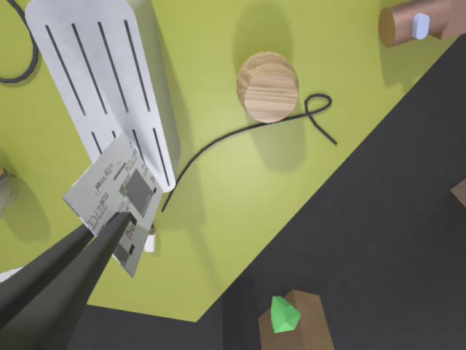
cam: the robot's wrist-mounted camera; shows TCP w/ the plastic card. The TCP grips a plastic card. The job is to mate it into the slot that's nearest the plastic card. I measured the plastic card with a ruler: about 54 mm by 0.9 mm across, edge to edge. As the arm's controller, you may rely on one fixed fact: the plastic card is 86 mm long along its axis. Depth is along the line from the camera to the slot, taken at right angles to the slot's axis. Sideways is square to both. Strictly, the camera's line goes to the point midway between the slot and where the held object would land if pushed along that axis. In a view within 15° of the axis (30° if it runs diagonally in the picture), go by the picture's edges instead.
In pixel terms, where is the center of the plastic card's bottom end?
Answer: (143, 162)

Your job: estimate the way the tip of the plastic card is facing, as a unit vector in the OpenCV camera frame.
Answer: [-0.04, -0.47, 0.88]

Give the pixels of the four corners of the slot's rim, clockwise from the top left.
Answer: (132, 130), (134, 130), (152, 186), (150, 186)

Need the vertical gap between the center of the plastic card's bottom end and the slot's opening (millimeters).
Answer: 5

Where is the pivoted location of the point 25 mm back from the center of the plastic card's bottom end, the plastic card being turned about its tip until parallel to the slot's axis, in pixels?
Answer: (136, 185)

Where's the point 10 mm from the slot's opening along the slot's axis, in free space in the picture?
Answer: (140, 169)

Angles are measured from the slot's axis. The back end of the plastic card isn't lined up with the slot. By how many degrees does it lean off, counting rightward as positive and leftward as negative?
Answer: -5°

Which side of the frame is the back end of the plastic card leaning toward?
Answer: Left

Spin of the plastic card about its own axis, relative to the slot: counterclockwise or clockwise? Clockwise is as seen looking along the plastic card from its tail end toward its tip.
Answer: Counterclockwise

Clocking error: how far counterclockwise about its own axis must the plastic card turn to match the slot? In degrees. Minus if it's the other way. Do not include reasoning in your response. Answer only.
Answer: -21

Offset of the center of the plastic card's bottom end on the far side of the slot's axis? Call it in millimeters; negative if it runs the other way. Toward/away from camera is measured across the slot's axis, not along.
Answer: -3

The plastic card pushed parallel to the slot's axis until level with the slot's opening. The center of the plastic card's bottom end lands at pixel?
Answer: (145, 158)

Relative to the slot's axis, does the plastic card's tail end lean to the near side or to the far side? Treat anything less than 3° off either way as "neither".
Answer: Near side

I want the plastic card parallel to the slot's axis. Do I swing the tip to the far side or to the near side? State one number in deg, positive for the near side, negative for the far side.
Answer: 11

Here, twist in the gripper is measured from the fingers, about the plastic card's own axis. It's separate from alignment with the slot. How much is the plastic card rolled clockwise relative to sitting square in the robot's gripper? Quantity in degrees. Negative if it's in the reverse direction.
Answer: -22

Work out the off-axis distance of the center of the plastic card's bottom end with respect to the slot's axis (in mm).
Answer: 3
